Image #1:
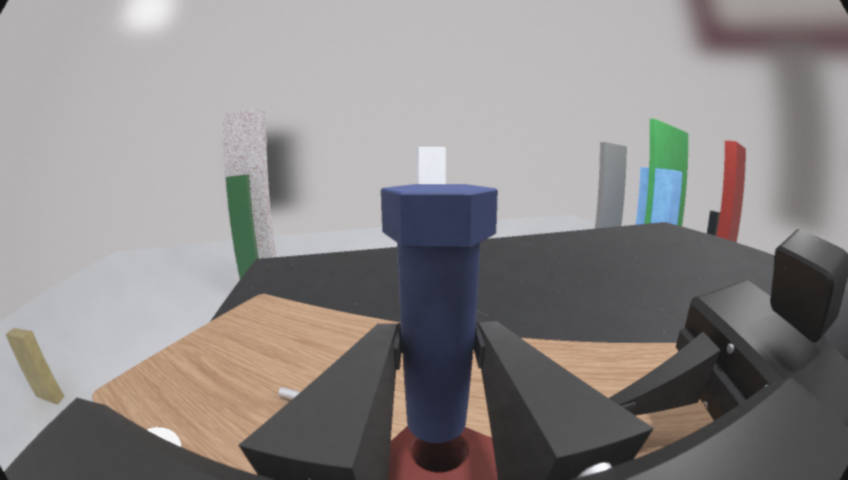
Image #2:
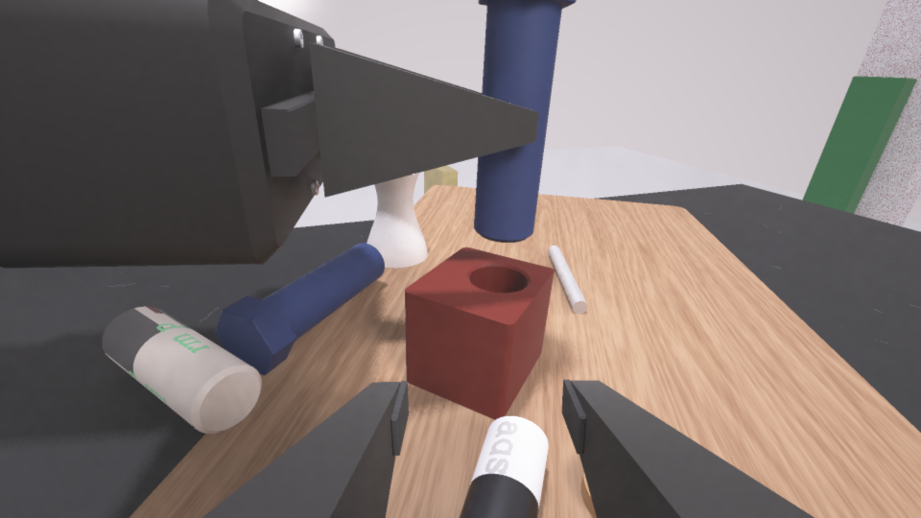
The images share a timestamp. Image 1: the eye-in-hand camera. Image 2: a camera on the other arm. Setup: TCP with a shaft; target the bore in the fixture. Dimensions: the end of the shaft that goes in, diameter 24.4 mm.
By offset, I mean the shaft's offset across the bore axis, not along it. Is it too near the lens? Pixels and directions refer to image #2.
No
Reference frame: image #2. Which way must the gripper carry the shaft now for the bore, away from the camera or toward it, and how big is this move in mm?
Toward the camera, 1.6 mm.
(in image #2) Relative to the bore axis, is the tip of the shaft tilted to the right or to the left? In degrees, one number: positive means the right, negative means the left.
0
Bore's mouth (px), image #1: (439, 449)
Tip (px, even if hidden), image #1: (436, 423)
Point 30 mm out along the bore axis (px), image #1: (440, 407)
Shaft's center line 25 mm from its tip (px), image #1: (437, 380)
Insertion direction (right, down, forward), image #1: [0.01, 0.97, 0.26]
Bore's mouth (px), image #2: (498, 276)
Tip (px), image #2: (503, 233)
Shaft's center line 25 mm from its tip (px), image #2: (508, 172)
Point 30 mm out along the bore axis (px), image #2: (504, 209)
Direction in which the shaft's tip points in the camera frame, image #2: [-0.05, 0.90, 0.43]
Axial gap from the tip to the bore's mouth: 19.4 mm
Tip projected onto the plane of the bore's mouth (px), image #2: (499, 275)
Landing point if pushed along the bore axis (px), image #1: (435, 448)
